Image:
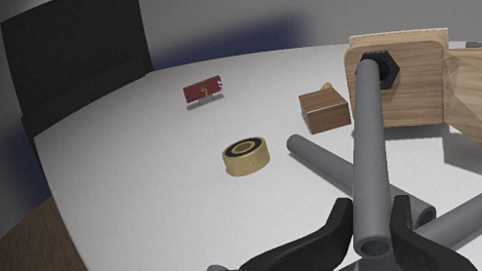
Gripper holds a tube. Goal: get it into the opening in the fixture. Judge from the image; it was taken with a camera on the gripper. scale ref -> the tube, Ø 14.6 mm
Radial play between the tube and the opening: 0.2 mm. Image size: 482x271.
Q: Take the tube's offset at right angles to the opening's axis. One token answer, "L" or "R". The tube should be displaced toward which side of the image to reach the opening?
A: R
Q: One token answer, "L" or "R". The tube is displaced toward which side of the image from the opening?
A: L
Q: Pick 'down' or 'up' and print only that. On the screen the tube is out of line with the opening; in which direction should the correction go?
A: down
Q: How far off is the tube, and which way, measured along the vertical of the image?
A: 2.3 mm toward the top
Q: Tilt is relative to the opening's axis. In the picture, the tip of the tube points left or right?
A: left
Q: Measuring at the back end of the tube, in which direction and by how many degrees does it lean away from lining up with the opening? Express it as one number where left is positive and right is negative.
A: -10°
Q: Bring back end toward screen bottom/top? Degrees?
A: Toward screen top, 11°
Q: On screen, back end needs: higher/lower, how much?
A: Higher, 11°
